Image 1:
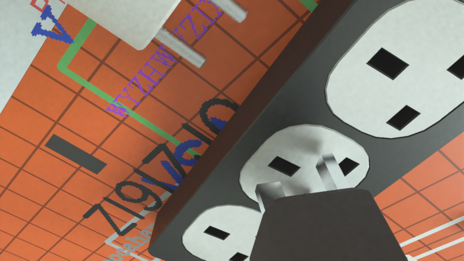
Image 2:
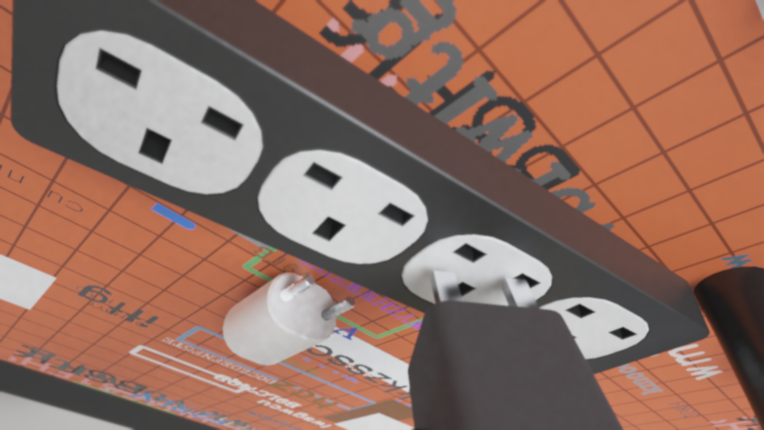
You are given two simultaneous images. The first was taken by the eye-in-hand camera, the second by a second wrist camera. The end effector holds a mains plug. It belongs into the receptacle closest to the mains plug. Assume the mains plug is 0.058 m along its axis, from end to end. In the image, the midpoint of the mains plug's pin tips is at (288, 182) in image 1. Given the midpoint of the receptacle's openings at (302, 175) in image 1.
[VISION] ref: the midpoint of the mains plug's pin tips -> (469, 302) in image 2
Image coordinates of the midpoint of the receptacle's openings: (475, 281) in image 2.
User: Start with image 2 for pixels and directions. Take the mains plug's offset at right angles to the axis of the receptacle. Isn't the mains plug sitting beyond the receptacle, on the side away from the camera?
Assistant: Yes
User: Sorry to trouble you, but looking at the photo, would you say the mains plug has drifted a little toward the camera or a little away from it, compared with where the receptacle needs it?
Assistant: away
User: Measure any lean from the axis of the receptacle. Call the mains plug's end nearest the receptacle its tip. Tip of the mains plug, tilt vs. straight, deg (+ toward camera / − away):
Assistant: -15°
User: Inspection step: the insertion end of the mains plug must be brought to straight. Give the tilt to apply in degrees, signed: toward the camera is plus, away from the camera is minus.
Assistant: 15°
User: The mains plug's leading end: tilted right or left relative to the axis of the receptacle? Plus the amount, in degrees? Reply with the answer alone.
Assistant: Left, 11°
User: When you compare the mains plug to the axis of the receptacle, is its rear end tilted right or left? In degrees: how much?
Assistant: Right, 11°
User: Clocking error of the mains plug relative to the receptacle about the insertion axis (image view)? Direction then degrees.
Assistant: CCW 25 deg
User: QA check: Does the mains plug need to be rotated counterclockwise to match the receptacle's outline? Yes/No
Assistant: No
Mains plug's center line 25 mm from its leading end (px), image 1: (315, 252)
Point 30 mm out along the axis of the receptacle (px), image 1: (309, 253)
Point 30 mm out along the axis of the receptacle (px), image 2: (481, 378)
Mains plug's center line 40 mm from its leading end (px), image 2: (506, 424)
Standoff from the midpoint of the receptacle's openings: 4.6 mm
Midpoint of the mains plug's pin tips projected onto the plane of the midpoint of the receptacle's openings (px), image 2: (468, 289)
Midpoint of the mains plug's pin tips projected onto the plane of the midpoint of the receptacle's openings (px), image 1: (287, 172)
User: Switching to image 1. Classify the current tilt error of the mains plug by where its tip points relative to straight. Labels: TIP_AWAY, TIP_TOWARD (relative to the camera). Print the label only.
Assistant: TIP_TOWARD
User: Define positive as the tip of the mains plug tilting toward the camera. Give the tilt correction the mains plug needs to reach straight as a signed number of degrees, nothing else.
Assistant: -10
